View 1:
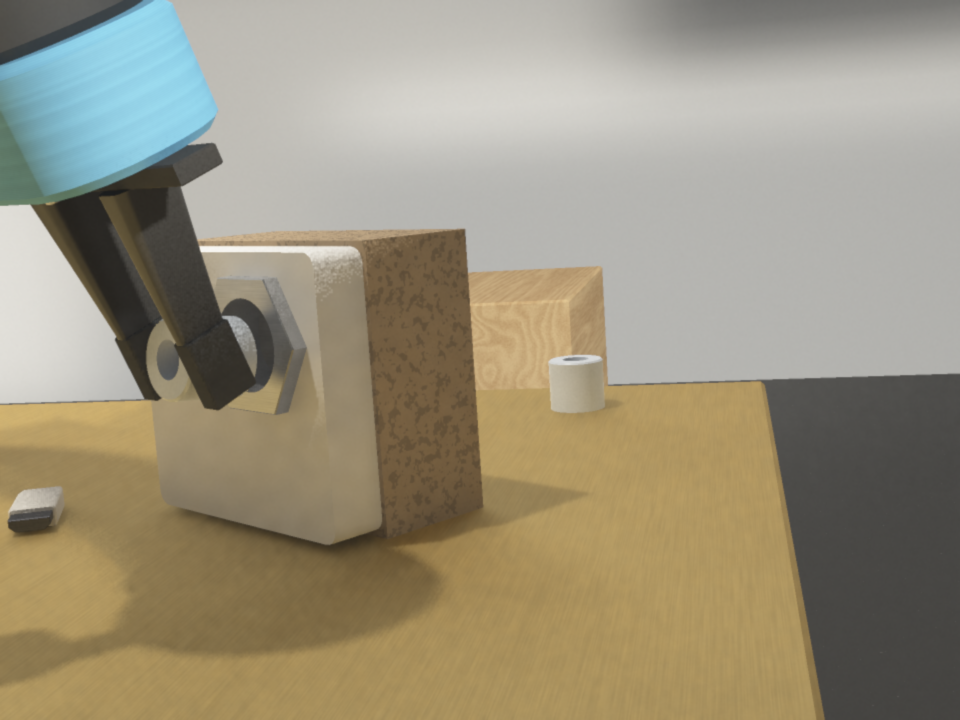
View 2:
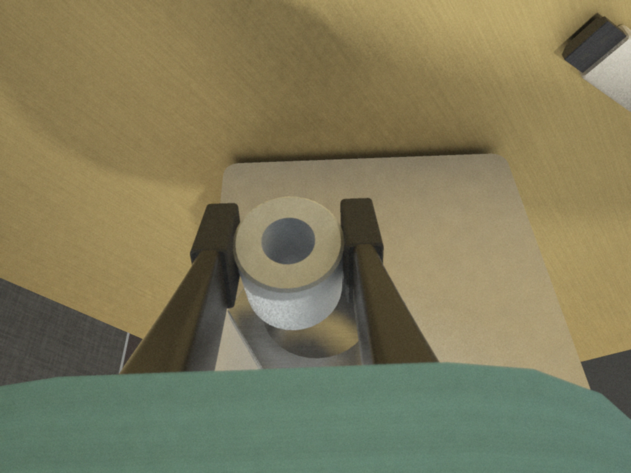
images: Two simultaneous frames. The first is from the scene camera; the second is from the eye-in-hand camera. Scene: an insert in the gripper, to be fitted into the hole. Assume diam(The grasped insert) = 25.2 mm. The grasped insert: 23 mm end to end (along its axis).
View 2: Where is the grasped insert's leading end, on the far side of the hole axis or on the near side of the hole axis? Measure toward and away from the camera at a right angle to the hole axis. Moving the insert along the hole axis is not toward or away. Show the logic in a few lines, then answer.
View 2: leading end at (294, 284), hole at (316, 306)
View 1: leading end at (232, 356), hole at (245, 345)
Let g be the gap along the axis, d the offset away from view 2's camera, and s the offset to the right in view 2
s ≈ -5.6 mm
In view 2 it looks 6.0 mm out along the axis: 0.49 g + 0.87 d + 0.04 s = 6.0
In view 1 it looks 4.3 mm out along the axis: 0.83 g + 0.06 d + 0.56 s = 4.3
Solving: g = 8.8 mm, d = 2.2 mm
So: Far side
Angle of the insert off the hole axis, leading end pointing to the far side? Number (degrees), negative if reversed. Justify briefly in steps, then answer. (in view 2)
If it were straight, the insert would be seen about 32° from end-on
It's seen about 26° from end-on
Its tail end leans 32 - 26 = 6° to the near side, so its leading end points to the far side
So: 6
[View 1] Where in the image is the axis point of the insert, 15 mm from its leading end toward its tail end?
(191, 358)
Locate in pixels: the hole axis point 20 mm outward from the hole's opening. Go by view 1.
(191, 355)
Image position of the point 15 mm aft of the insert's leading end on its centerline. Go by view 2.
(290, 257)
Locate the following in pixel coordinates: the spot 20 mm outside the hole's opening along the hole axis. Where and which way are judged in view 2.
(314, 266)
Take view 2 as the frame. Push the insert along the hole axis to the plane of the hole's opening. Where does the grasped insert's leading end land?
(296, 301)
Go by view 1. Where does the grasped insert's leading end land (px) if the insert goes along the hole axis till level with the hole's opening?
(256, 352)
